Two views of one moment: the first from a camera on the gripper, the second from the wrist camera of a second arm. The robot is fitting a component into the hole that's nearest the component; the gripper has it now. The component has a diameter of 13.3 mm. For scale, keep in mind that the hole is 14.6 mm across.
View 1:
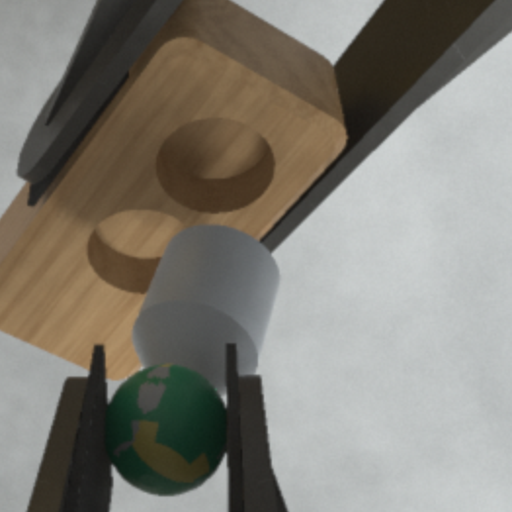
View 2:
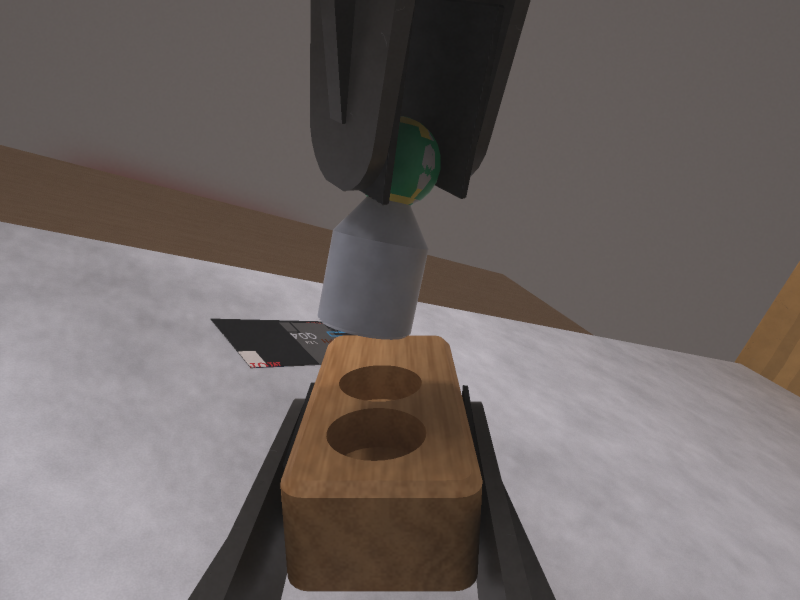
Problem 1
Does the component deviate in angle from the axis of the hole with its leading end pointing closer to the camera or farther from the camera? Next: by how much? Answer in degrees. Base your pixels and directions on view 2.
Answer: closer, 7 degrees
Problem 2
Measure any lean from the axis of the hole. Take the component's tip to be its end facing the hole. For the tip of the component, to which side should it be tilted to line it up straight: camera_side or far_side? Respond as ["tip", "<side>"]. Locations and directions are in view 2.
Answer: ["tip", "far_side"]
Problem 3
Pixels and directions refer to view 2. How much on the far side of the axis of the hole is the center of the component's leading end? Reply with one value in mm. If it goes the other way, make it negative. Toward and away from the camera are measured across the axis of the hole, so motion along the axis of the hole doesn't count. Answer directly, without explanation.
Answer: 1.4
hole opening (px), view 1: (215, 167)
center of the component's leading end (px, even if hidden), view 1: (222, 268)
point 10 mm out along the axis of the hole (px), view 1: (216, 220)
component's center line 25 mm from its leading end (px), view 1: (160, 447)
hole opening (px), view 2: (376, 432)
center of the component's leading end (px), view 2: (363, 326)
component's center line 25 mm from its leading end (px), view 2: (399, 146)
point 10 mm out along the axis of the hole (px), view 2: (375, 369)
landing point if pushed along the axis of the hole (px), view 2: (366, 427)
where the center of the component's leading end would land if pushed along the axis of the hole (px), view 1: (220, 179)
